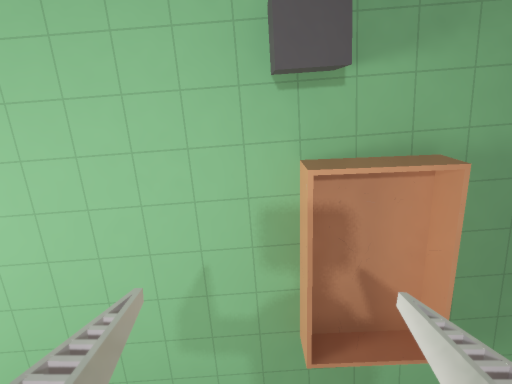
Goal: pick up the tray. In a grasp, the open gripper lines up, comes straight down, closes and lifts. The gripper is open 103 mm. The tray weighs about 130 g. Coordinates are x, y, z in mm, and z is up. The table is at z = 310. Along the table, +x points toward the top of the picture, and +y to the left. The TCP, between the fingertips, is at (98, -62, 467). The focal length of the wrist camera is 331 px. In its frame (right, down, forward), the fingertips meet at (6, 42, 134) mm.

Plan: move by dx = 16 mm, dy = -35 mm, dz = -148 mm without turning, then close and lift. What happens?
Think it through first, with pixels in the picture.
Open fingertips: (241, 174) and (365, 177)
Their height above the table: 9 mm
Way in: clear.
The fingers overlap it by 32 mm from their tips.
Width at the pads: 4 mm
Once gripped, the pads press on it head-on.
Weight: about 130 g
Center of mass: (369, 259), 95 mm horizontally from the middle of where it's gripped
The pads can hold that.
Answer: It's held firmly, and lifts cleanly.

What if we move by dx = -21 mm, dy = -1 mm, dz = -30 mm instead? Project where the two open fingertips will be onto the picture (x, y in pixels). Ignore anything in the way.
(167, 297) and (368, 300)

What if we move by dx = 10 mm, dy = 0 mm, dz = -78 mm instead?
(181, 208) and (346, 211)

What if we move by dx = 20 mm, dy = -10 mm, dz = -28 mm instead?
(180, 222) and (398, 226)

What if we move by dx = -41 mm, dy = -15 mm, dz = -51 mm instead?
(203, 305) and (378, 308)

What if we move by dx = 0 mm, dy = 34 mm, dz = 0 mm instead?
(57, 295) and (313, 299)

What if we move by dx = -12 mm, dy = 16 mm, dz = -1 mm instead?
(108, 319) and (356, 322)

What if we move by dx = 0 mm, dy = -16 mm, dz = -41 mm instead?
(198, 249) and (394, 253)
